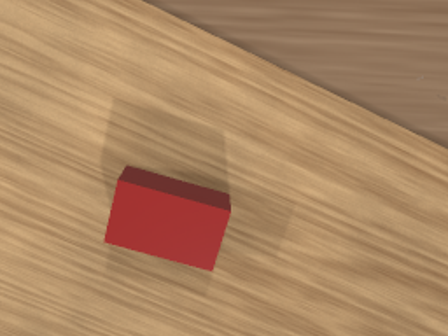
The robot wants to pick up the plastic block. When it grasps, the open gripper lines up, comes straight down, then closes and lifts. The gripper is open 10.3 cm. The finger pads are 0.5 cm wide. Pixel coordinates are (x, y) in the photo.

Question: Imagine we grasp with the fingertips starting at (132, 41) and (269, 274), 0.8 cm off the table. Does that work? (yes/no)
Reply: no
